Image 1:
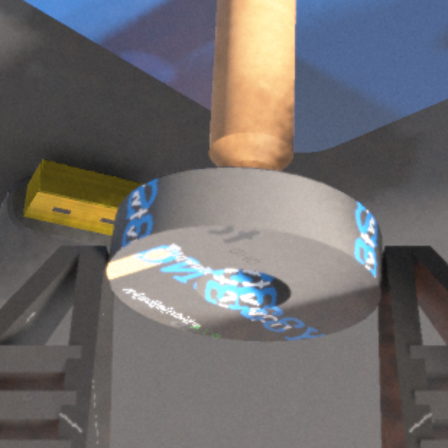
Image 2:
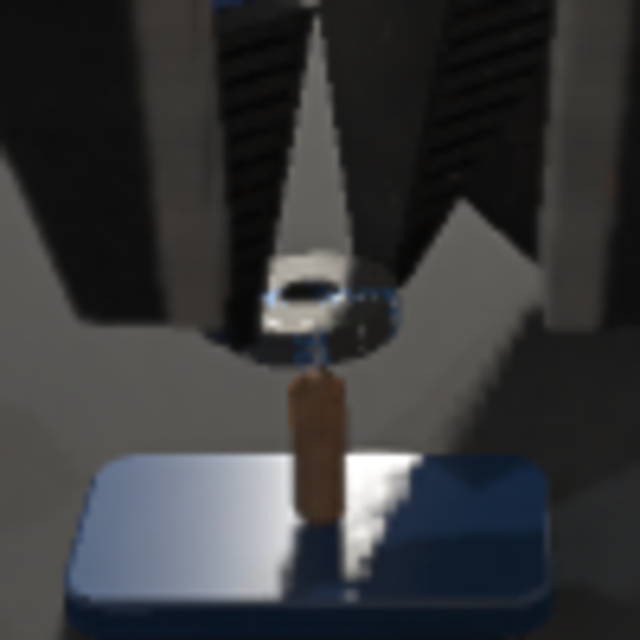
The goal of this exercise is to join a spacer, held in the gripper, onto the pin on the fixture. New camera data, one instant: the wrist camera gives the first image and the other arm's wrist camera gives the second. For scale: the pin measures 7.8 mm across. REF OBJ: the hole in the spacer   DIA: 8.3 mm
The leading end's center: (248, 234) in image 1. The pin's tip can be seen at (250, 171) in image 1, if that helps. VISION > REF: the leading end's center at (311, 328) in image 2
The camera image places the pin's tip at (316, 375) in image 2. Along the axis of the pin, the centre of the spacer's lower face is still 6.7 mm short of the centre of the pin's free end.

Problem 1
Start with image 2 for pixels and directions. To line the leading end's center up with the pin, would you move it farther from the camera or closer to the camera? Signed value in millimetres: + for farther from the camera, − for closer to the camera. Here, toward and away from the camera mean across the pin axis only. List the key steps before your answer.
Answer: Image 2: leading end at (311, 328), pin at (316, 375)
Image 1: leading end at (248, 234), pin at (250, 171)
Let g be the gap along the axis, d the offset away from image 2's camera, and s the offset to the right in image 2
s ≈ -0.4 mm
In image 2 it looks 6.2 mm out along the axis: 0.89 g + 0.45 d = 6.2
In image 1 it looks 5.5 mm out along the axis: 0.87 g - 0.36 d + 0.33 s = 5.5
Solving: g = 6.7 mm, d = 0.5 mm
So: -0.5
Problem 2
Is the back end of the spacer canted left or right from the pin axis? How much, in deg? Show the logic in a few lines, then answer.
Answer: Leading end at (311, 328)
10 mm back along its center line: (305, 259)
If it were straight, that would be at (309, 259)
The difference has a component of 4.1 px left
At about 7.7 px/mm, that's 4.1 / 7.7 = 0.5 mm
Its back end leans asin(0.5 / 10) = 3° that way, so its leading end points right
So: left, 3°
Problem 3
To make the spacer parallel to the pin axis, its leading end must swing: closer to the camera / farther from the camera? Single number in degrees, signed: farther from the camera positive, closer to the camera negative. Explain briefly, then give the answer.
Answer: Leading end at (311, 328)
10 mm back along its center line: (305, 259)
If it were straight, that would be at (309, 259)
The difference has a component of 0.4 px closer to the camera
At about 3.11 px/mm, that's 0.4 / 3.11 = 0.1 mm
Its back end leans asin(0.1 / 10) = 1° that way, so its leading end points farther from the camera
So: -1
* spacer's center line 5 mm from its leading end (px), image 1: (243, 285)
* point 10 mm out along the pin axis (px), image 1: (247, 271)
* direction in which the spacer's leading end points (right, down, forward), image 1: [0.08, -0.89, 0.45]
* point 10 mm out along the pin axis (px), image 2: (314, 307)
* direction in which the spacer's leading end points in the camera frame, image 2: [0.07, 0.92, 0.39]
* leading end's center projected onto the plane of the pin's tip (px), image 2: (313, 374)
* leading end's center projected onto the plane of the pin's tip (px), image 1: (250, 168)
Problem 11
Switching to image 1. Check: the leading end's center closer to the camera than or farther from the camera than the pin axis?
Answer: closer
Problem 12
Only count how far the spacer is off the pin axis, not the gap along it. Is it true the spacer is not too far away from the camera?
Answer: Yes
